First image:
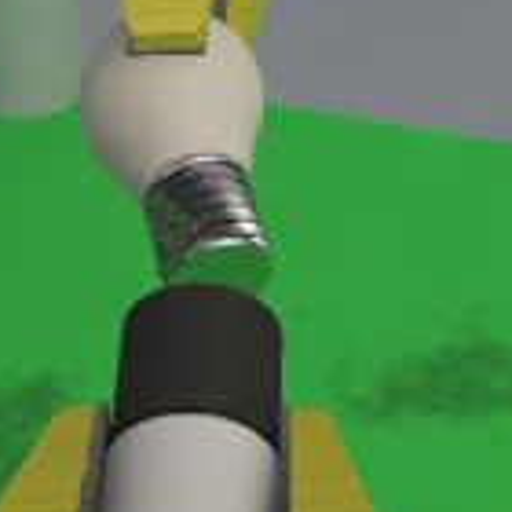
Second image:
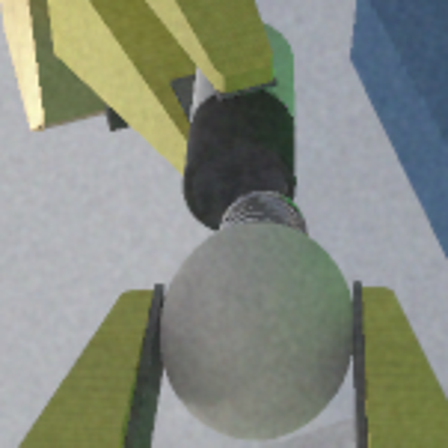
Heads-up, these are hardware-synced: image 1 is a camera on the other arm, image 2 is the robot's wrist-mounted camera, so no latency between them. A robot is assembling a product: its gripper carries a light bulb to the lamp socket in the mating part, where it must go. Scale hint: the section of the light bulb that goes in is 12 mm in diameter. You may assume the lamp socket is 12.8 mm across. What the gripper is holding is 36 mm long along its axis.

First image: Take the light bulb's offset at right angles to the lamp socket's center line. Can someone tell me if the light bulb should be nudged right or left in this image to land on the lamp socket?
It should be nudged left.
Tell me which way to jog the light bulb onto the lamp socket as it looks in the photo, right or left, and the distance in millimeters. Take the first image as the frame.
Left, 1.3 millimeters
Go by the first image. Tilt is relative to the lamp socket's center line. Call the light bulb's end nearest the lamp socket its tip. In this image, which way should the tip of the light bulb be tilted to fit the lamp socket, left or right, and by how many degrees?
Left, 16 degrees
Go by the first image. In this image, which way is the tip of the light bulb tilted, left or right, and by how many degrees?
Right, 16 degrees
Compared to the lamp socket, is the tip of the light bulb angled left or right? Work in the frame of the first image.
Right.
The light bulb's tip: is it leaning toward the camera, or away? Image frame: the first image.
toward
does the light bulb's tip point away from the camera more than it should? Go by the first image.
no
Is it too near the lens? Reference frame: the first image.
No
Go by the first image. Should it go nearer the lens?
Yes
